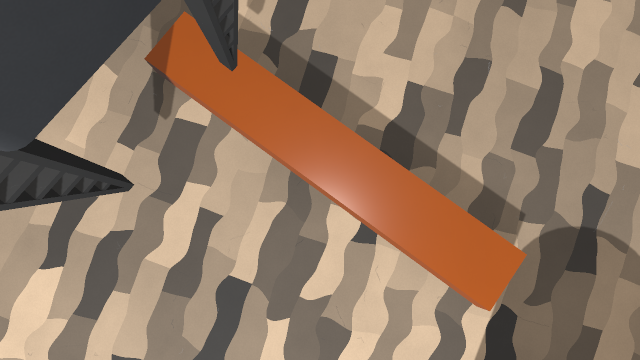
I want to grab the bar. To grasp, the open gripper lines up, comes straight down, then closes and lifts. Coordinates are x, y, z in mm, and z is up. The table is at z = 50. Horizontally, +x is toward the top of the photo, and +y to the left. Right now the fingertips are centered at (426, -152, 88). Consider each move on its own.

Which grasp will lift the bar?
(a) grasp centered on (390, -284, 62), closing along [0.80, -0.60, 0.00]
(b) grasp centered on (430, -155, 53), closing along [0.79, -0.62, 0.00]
(a)

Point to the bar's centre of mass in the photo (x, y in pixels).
(328, 157)
